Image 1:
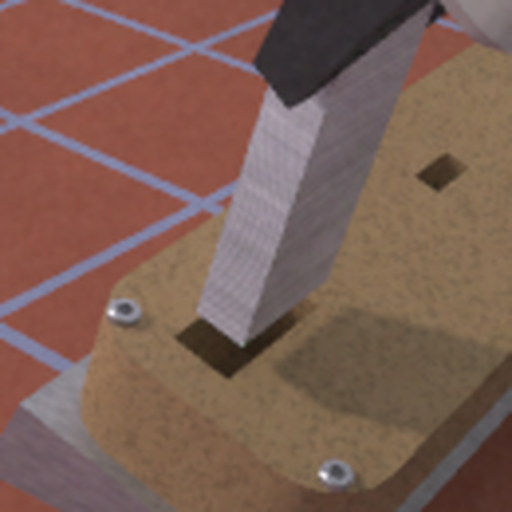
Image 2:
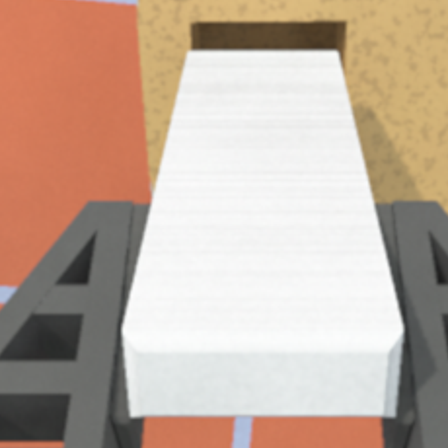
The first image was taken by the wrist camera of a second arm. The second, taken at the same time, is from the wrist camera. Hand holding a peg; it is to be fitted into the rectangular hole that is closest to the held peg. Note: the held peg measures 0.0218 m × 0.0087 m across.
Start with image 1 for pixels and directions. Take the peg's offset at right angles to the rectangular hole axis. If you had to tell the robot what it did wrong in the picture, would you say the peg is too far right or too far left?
I'd say it's too far right.
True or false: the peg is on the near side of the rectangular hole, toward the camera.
True
